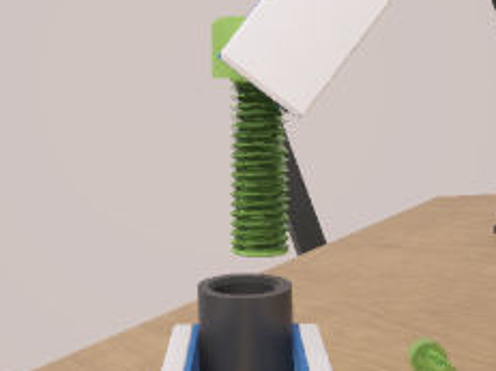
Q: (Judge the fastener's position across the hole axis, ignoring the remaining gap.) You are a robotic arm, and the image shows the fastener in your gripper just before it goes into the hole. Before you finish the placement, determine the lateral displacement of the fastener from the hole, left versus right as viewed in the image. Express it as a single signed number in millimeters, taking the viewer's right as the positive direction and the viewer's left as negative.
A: +2.7 mm
